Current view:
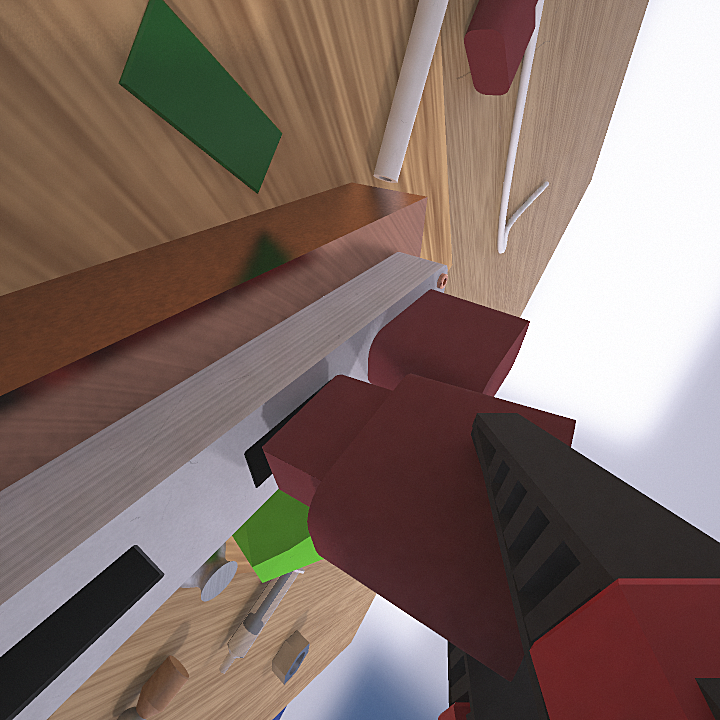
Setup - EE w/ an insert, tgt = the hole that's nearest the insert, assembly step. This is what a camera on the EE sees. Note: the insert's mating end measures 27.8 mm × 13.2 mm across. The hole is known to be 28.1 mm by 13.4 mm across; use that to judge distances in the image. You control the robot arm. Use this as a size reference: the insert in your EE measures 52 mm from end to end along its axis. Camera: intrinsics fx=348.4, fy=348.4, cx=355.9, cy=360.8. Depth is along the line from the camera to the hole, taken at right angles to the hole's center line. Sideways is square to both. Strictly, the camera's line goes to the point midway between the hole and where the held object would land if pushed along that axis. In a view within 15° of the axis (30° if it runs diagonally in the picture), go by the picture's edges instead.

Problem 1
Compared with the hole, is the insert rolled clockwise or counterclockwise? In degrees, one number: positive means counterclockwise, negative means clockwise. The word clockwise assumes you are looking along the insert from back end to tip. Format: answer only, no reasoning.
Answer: 0
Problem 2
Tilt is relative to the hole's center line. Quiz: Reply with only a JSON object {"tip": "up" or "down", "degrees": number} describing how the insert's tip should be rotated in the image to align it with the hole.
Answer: {"tip": "up", "degrees": 7}
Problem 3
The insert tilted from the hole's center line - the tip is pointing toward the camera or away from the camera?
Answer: Away
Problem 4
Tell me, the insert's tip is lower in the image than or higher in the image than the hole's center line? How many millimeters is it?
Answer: Higher, 2.5 mm
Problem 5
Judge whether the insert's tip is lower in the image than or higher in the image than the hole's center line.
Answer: Higher
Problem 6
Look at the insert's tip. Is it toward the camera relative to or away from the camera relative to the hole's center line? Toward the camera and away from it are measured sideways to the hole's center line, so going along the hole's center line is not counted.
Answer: Toward
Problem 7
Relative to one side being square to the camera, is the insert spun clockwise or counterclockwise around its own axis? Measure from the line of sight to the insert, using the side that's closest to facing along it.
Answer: Clockwise
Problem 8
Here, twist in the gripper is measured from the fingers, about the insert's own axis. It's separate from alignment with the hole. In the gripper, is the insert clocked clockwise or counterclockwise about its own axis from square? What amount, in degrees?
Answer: 0 degrees
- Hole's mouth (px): (296,431)
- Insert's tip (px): (308,426)
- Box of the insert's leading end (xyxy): [261, 375, 342, 483]
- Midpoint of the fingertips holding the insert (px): (475,469)
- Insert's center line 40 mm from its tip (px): (473,498)
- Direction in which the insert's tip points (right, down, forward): [-0.83, -0.24, 0.50]
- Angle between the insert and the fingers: 58 degrees
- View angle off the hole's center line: 60 degrees
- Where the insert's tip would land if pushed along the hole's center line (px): (297,419)
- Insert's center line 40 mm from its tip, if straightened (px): (463,526)
